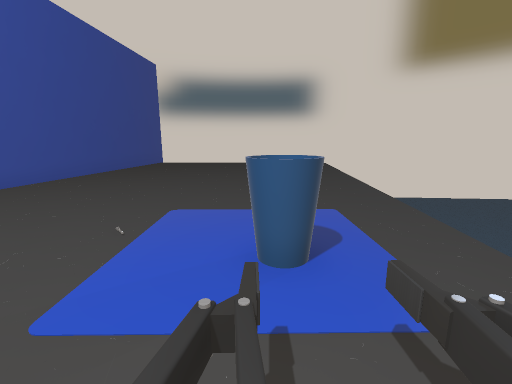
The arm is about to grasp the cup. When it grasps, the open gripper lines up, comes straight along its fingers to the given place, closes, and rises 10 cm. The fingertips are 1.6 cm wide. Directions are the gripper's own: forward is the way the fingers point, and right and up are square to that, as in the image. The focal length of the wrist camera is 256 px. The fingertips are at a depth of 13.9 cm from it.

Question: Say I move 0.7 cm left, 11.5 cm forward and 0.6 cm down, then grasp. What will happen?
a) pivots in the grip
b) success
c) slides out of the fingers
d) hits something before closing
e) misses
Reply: c

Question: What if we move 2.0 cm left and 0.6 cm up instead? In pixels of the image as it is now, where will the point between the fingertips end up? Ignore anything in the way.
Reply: (285, 265)

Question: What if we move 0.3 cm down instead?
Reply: (322, 279)
